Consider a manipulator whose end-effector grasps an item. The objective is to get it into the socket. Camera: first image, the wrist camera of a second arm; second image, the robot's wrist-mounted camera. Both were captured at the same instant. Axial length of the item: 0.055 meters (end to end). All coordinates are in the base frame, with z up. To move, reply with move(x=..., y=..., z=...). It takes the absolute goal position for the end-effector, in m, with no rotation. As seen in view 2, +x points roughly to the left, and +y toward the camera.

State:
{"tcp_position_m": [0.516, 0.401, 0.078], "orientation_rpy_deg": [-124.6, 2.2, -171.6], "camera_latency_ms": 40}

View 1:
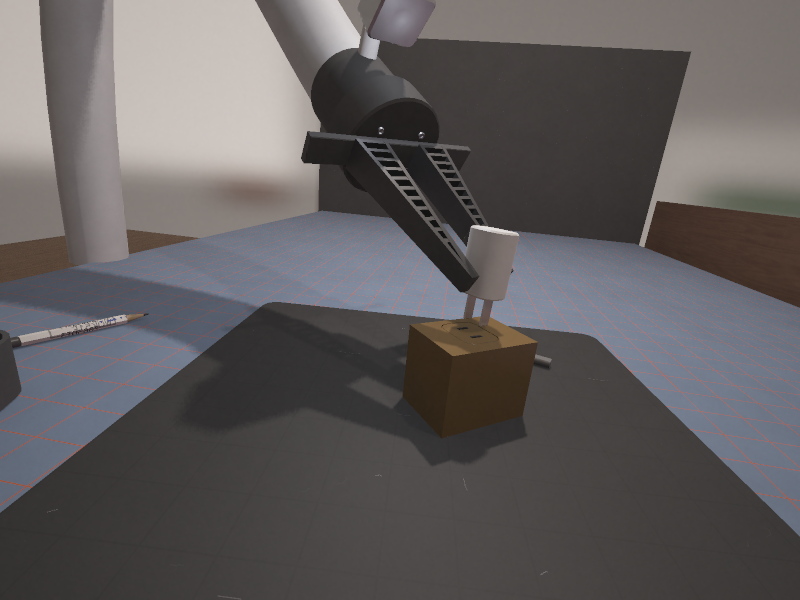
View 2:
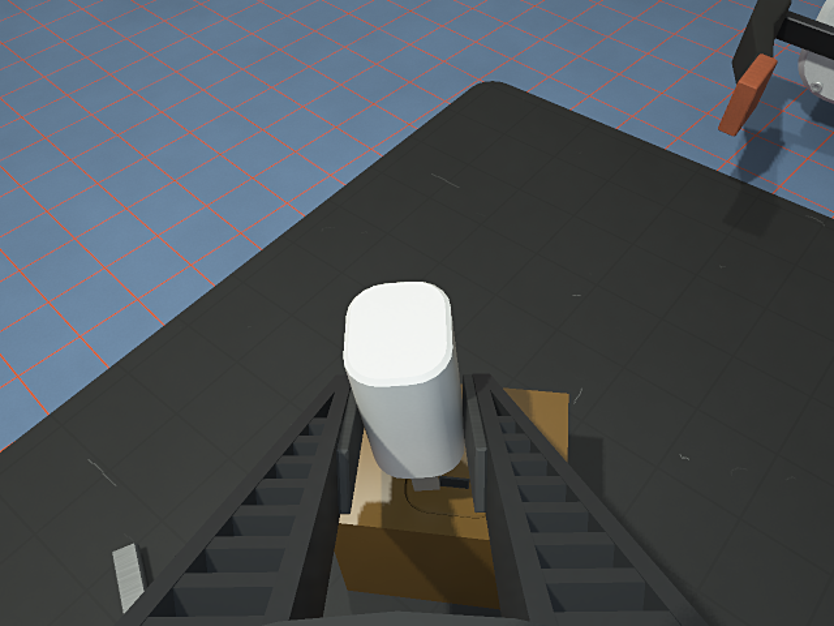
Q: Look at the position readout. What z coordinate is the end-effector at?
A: 0.078
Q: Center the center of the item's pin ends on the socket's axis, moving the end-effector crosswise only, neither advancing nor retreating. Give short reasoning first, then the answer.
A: Now at [0.516, 0.401, 0.078]
Move by [-0.007, -0.004, 0.000]
x: 0.516 - 0.007 = 0.509
y: 0.401 - 0.004 = 0.397
z: 0.078 + 0.000 = 0.078
Answer: move(x=0.509, y=0.397, z=0.078)
